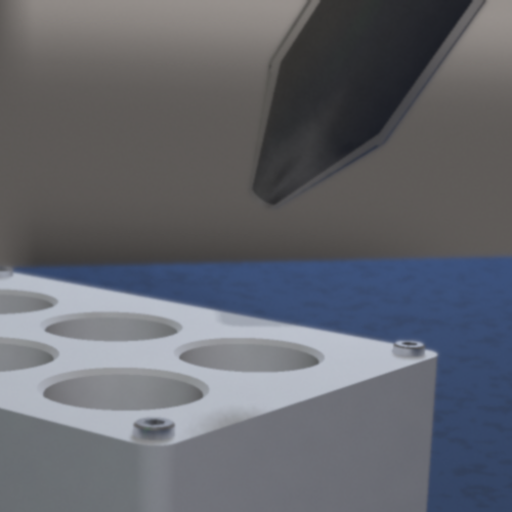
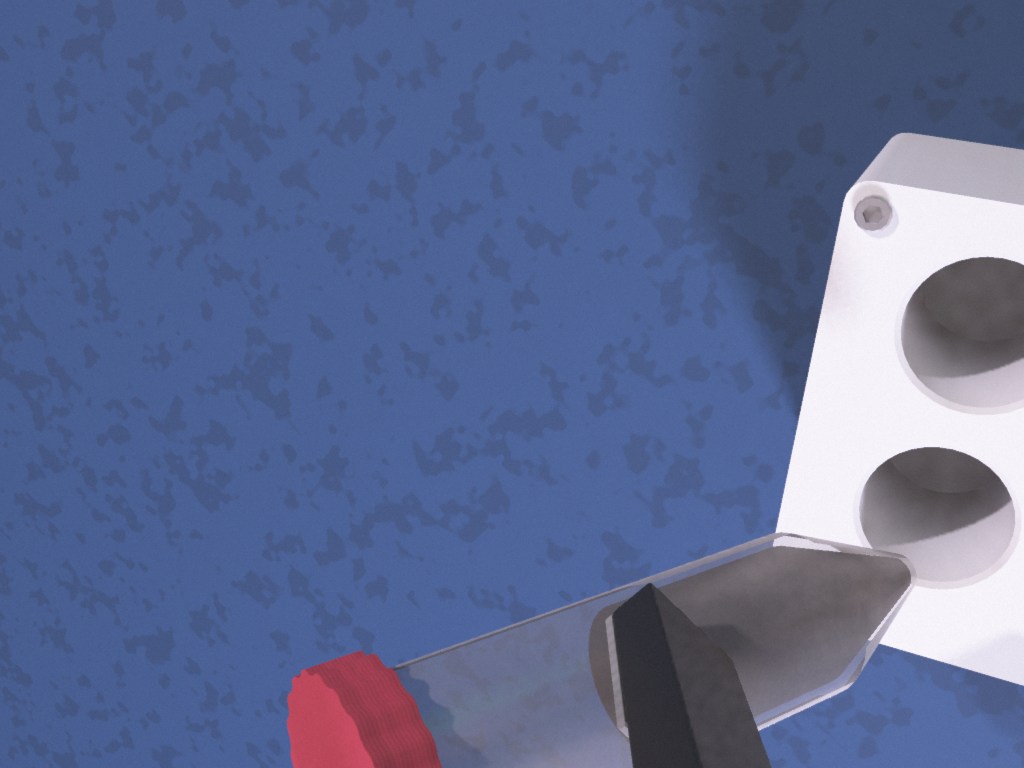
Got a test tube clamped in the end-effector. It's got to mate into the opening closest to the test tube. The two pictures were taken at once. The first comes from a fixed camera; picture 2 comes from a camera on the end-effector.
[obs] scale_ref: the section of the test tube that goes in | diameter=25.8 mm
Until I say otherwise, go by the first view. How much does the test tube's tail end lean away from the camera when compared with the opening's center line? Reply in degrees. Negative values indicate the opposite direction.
-19
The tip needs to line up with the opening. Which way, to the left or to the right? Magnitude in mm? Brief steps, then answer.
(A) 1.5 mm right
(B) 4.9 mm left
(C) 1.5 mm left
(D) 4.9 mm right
Tip at (262, 198), opening at (249, 354)
Gap along the axis ≈ 31.5 mm
Pushed straight in, it lands at (256, 360)
Its miss has a component of 7.5 px to the right
Scale that way ≈ 5.09 px/mm
Offset = 7.5 / 5.09 = 1.5 mm
=> C
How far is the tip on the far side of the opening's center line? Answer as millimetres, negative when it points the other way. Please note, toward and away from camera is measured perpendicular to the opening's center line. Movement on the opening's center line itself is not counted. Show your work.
The first view: tip at (262, 198), opening at (249, 354)
The second view: tip at (900, 572), opening at (934, 517)
Let g be the gap along the axis, d the offset away from the first view's camera, and s the offset to the right in the first view
s ≈ 1.5 mm
In the first view it looks 29.5 mm out along the axis: 0.97 g + 0.23 d = 29.5
In the second view it looks 9.9 mm out along the axis: 0.41 g + 0.78 d + 0.48 s = 9.9
Solving: g = 31.6 mm, d = -4.8 mm
=> -4.8
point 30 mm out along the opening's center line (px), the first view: (254, 203)
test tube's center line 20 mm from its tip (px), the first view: (319, 114)
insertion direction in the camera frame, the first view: [-0.05, 0.97, 0.25]
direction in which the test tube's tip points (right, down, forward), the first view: [-0.55, 0.71, 0.44]
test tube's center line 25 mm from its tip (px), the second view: (792, 616)
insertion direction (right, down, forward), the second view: [0.39, -0.31, 0.87]
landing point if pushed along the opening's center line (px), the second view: (915, 497)
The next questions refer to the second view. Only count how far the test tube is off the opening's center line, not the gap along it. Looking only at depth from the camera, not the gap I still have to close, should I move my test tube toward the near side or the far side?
Toward the far side.
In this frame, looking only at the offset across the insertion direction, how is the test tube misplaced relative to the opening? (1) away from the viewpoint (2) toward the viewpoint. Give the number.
2
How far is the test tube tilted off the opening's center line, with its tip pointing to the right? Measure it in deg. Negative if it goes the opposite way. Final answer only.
34
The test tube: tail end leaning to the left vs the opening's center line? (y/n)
yes
